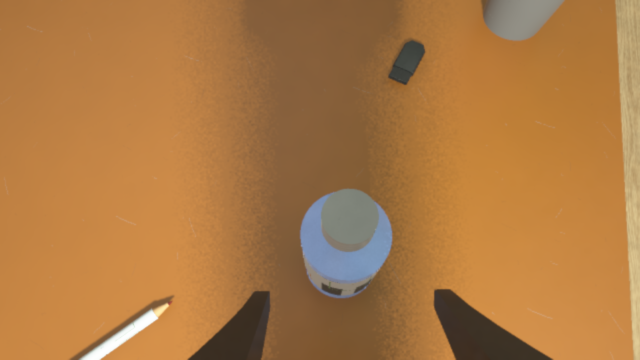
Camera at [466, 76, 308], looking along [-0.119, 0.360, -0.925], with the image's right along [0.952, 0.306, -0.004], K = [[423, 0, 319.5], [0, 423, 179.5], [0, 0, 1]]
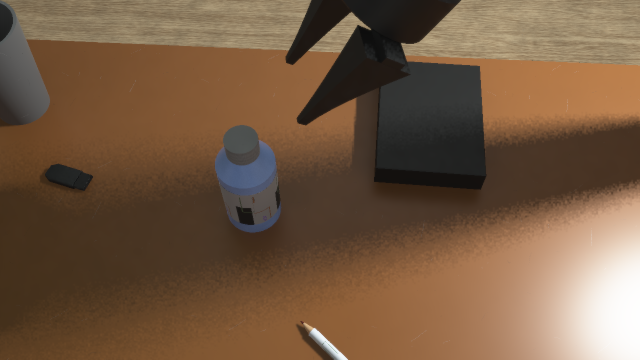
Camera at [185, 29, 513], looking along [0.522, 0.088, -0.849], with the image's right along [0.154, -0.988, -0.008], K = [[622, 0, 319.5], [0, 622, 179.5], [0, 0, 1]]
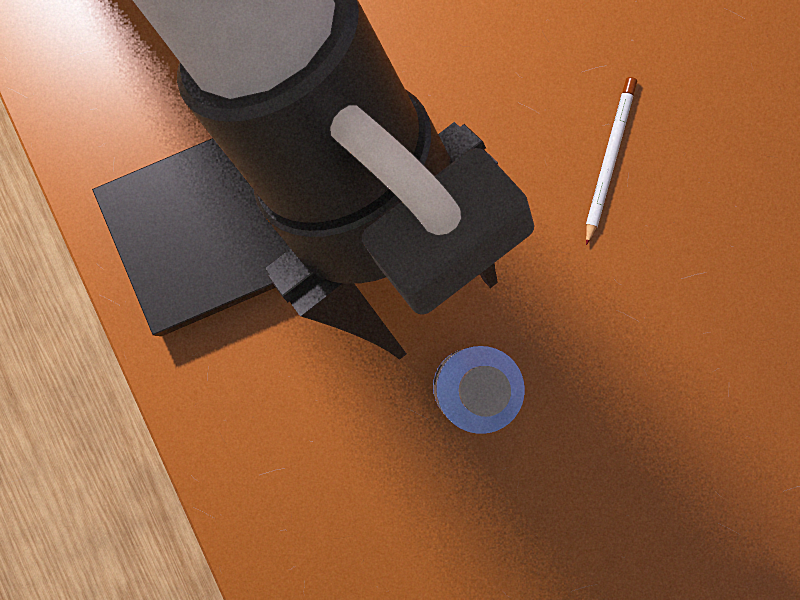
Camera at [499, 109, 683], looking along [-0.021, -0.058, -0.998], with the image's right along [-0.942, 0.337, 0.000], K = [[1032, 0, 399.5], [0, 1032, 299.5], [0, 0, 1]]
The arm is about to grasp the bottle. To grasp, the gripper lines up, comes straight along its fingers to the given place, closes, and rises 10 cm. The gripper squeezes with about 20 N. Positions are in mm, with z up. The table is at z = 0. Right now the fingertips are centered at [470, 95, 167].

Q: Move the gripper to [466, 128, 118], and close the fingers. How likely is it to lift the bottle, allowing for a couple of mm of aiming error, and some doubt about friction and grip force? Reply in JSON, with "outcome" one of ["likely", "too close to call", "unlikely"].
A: {"outcome": "unlikely"}

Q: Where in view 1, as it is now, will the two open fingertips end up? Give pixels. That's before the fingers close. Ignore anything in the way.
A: [298, 237] and [413, 236]

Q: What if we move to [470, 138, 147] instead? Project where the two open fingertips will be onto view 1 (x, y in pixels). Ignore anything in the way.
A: [313, 199] and [444, 197]

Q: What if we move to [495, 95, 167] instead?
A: [345, 324] and [513, 322]
